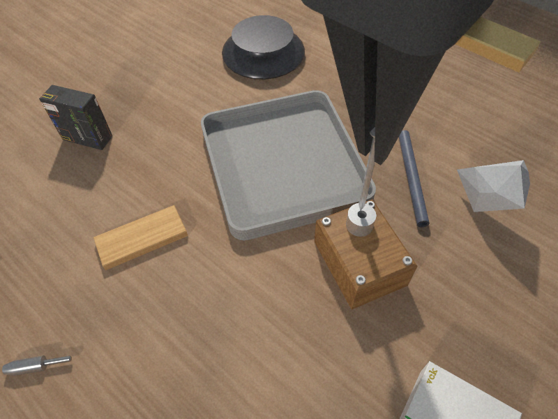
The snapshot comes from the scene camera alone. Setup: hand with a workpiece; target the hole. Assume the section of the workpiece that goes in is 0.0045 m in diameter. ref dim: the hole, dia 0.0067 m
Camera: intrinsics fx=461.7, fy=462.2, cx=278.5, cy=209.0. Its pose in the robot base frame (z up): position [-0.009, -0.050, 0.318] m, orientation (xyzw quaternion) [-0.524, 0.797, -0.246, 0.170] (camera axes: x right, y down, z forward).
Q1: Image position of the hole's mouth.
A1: [362, 214]
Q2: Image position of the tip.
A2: [360, 210]
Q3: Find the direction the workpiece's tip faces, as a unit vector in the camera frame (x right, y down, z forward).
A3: [0.01, 0.57, 0.82]
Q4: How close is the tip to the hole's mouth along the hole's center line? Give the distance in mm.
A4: 1.5 mm
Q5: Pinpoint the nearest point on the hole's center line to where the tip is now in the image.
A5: [362, 213]
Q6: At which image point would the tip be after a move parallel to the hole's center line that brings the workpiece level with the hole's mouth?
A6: [360, 211]
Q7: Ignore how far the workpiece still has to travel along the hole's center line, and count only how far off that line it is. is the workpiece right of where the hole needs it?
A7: no
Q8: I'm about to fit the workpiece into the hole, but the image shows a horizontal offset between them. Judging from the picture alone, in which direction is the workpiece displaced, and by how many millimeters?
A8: Left, 1.7 mm.
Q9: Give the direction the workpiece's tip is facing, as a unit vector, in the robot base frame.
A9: [0.00, 0.00, -1.00]
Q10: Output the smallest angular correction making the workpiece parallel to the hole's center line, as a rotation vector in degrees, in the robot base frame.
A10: [0, 0, 0]
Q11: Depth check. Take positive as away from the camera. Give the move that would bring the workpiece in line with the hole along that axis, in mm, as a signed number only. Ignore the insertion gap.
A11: -2.0
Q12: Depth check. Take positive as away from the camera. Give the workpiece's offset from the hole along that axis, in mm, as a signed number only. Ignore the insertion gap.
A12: +2.0
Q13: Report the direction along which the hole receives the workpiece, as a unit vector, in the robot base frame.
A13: [0.00, 0.00, -1.00]
